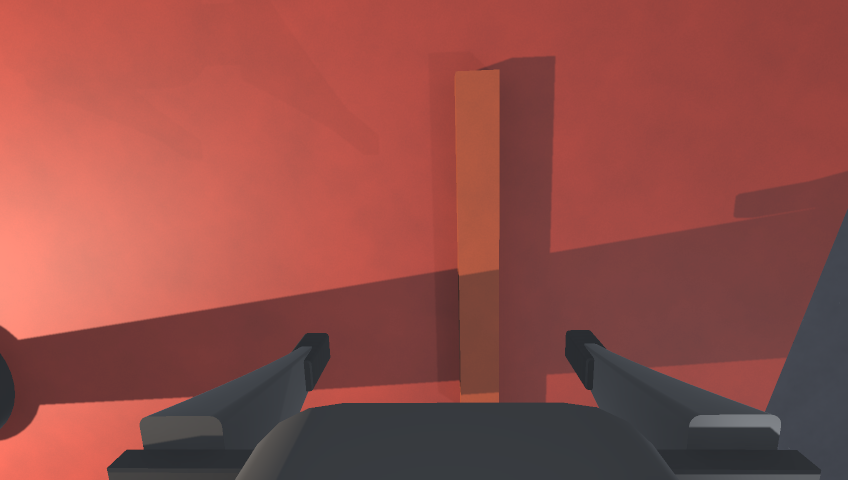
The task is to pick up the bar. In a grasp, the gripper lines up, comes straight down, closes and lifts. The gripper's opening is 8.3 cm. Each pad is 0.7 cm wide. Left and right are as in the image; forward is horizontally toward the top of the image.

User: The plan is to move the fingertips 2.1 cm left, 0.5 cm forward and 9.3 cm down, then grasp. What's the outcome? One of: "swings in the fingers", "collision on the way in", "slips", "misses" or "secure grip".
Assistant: collision on the way in
